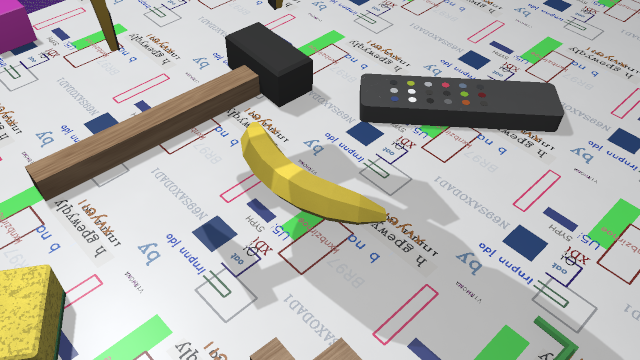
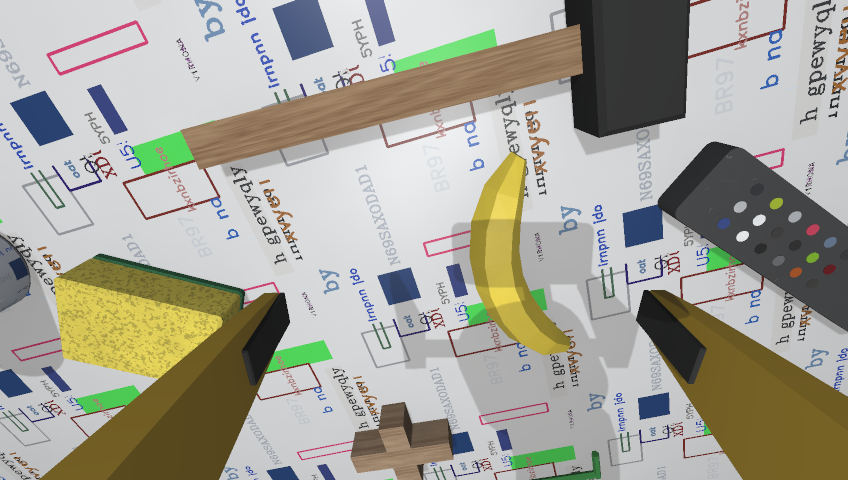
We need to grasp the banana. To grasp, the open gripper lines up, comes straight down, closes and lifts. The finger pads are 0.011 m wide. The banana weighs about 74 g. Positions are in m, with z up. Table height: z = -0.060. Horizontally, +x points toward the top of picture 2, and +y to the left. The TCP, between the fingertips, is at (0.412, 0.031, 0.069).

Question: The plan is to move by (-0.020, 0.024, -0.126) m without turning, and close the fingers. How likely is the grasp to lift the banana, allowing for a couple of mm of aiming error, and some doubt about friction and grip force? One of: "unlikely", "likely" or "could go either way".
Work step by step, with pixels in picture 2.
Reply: Open fingertips: (322, 220) and (493, 218)
Their height above the table: 0.003 m
Way in: a finger hits the banana at (499, 241).
Answer: unlikely

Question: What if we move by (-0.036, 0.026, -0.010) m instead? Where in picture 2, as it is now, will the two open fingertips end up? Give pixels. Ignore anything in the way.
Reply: (241, 372) and (531, 371)

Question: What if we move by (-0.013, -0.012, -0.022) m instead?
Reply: (344, 302) and (634, 300)

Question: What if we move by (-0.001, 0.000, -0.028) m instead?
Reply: (312, 268) and (601, 265)
